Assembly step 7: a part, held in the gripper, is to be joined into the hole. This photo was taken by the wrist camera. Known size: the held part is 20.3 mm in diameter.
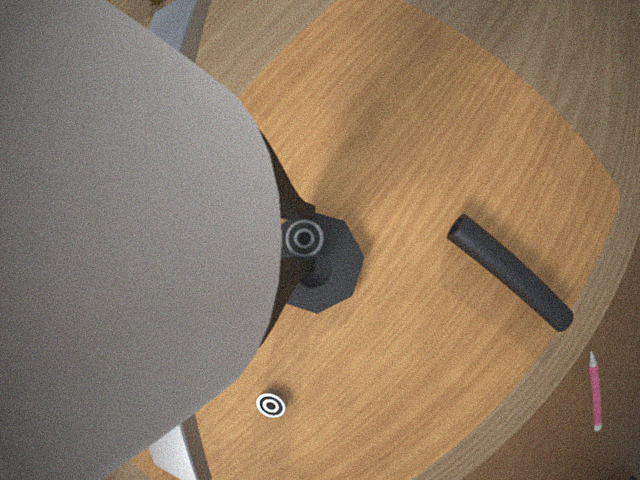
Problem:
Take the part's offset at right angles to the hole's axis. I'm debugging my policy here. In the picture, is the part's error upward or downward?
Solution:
Upward
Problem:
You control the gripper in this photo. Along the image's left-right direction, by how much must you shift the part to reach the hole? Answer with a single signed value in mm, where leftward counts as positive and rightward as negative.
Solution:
-3.6 mm
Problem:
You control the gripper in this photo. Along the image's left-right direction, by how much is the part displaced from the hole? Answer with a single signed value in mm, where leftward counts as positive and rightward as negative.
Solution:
+3.6 mm
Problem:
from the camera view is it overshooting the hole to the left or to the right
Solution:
to the left
